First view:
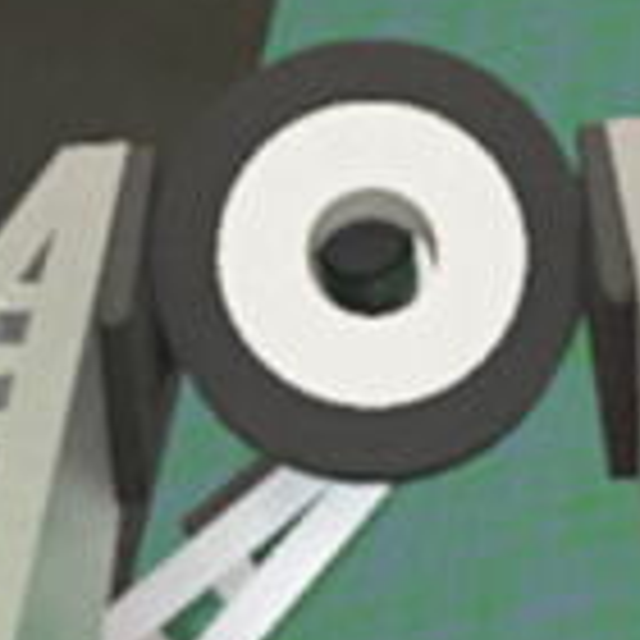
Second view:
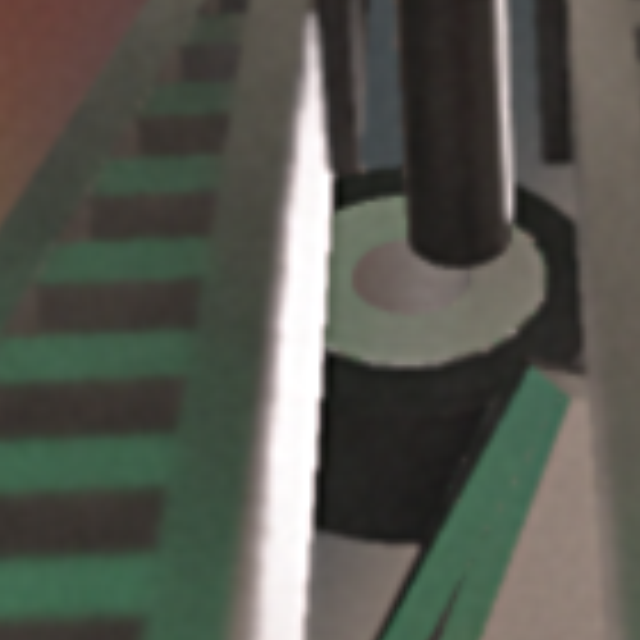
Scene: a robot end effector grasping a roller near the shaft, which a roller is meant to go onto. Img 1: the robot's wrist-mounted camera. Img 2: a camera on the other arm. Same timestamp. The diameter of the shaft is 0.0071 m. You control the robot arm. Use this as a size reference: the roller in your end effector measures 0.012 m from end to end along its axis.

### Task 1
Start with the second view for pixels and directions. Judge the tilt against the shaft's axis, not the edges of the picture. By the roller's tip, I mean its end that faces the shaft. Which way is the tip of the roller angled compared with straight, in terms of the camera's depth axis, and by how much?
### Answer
Toward the camera, 2°

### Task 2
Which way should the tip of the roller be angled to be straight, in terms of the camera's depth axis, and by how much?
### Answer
Away from the camera, 2°

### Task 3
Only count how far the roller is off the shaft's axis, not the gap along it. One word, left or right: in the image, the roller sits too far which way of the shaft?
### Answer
left

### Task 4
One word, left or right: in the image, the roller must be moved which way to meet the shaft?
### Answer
right

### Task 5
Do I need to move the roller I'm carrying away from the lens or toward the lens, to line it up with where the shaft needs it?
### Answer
I need to move it away from the lens.

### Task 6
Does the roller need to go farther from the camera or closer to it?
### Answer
Farther from the camera, by 1.6 mm.
